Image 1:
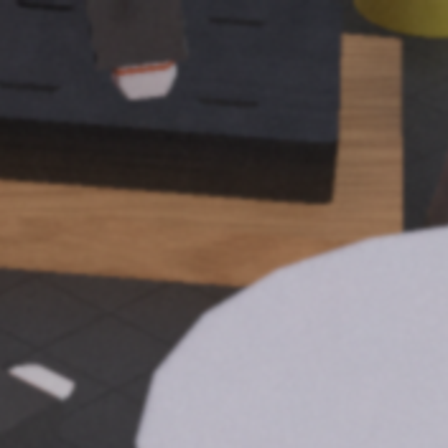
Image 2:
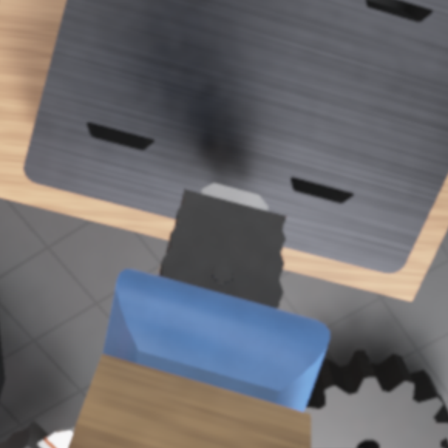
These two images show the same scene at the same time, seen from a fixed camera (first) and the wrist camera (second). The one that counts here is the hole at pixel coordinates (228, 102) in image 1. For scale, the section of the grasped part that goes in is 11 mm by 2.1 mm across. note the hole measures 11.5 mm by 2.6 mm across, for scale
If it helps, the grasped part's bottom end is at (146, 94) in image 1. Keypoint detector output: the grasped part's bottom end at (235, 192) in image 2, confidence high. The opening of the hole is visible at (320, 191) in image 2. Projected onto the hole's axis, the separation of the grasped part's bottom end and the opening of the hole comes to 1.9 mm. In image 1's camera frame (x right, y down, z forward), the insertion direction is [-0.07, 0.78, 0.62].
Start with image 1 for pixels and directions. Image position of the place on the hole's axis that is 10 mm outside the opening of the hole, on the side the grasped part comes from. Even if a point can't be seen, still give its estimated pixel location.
(232, 50)

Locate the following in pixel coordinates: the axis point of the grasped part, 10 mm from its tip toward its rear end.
(139, 43)

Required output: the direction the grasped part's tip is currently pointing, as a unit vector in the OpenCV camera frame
[0.10, 0.73, 0.68]

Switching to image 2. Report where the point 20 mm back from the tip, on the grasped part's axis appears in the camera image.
(221, 271)

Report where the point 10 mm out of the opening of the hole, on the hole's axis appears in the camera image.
(334, 224)

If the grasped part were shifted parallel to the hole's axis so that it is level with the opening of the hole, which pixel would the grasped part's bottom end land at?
(234, 186)

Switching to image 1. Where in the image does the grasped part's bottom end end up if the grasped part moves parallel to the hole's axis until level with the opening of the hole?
(146, 104)

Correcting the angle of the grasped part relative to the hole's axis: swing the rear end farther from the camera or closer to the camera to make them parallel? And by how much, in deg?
5° farther

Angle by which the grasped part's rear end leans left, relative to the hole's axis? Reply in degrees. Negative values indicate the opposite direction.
10

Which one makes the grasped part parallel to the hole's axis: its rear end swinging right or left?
Right

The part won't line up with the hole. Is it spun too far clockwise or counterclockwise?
It's spun 6° too far counterclockwise.

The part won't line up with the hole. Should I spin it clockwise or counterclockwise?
Spin it 6° clockwise.

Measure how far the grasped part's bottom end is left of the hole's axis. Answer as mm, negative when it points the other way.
14.3

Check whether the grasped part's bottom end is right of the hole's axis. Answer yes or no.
No

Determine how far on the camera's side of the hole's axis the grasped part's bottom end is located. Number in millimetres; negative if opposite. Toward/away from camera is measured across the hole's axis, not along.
3.0

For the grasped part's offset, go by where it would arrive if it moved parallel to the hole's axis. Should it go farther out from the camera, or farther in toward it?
Farther out from the camera, 3.0 mm.
